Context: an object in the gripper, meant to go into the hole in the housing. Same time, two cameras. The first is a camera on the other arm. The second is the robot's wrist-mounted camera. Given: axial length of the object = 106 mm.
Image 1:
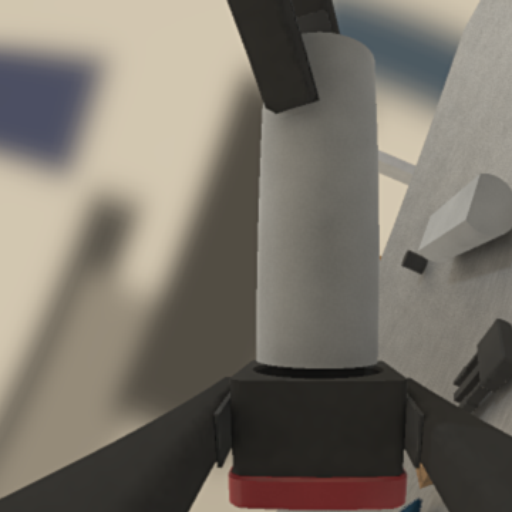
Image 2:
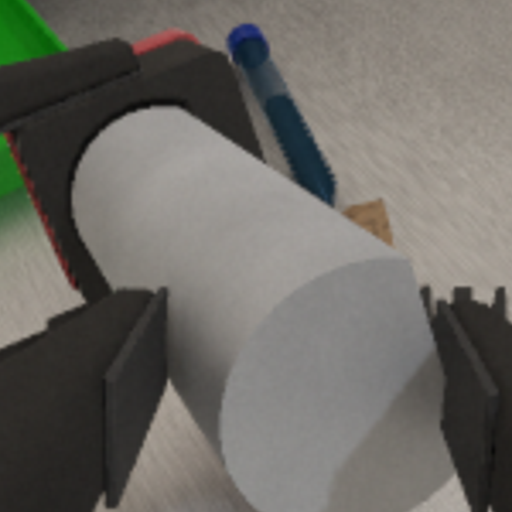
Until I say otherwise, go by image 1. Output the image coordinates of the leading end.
(317, 360)
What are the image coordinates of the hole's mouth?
(318, 368)
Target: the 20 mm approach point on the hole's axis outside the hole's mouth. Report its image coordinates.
(318, 307)
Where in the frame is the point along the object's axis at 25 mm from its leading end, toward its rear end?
(318, 282)
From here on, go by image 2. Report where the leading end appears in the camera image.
(160, 195)
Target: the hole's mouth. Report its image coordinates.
(161, 192)
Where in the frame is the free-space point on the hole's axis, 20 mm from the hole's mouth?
(184, 215)
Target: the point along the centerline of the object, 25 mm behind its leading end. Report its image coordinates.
(191, 227)
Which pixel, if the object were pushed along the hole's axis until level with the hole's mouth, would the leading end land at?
(157, 192)
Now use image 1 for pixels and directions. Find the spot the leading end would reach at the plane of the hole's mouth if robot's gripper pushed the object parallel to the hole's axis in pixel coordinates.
(317, 369)
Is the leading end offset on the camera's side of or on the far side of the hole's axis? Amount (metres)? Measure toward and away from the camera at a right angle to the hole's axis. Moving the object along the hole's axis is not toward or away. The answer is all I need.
Camera's side, 0.001 m
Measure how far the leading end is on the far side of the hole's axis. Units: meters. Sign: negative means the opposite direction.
-0.001
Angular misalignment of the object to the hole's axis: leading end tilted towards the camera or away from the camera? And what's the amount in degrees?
0°
